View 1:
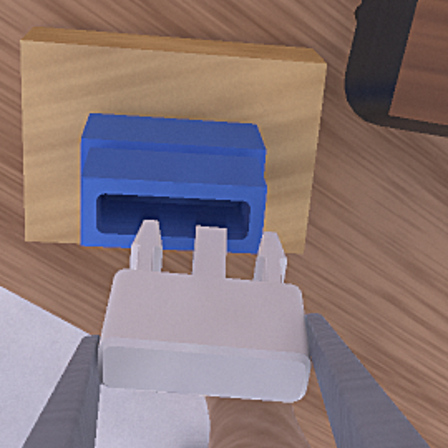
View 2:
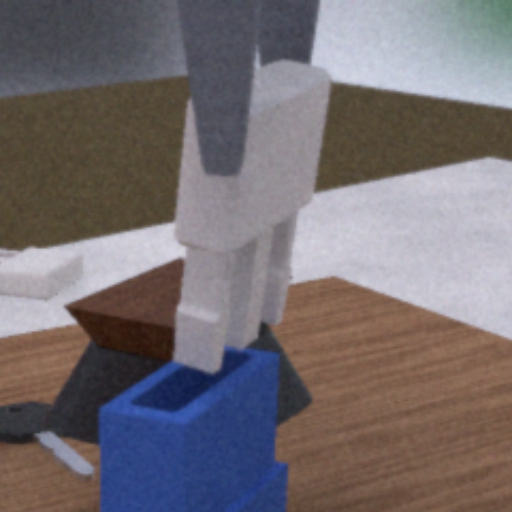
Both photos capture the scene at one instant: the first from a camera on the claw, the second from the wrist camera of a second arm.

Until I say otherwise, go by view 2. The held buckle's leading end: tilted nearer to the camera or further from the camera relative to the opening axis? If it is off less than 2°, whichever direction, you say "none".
further

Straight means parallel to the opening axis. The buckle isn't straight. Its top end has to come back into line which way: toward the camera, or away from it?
away

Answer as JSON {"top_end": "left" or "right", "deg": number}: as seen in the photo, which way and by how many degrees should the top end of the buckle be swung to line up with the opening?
{"top_end": "left", "deg": 5}

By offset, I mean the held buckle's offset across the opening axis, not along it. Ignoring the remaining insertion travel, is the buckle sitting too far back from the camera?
Yes.

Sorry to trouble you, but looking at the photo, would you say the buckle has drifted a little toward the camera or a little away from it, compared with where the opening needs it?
away

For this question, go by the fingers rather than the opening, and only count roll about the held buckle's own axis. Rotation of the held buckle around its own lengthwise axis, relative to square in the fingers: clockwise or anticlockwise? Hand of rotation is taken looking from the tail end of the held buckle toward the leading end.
clockwise

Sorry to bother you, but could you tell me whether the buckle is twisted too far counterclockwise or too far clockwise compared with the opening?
Clockwise

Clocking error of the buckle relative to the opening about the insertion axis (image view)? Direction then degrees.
CW 2 deg
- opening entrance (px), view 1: (173, 217)
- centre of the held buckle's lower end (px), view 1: (209, 241)
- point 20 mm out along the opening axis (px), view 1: (174, 254)
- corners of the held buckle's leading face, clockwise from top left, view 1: (143, 219), (277, 232), (272, 263), (141, 250)
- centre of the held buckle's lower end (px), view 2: (229, 339)
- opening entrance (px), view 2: (194, 378)
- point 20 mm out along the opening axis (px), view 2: (196, 264)
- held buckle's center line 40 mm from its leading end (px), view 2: (260, 109)
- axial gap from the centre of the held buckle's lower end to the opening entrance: 5.2 mm
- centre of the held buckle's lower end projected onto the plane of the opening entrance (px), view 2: (229, 368)
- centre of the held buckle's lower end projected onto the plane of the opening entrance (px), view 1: (208, 232)

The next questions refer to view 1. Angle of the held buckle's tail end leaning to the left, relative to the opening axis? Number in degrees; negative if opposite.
4

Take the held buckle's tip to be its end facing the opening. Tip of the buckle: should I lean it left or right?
Left.
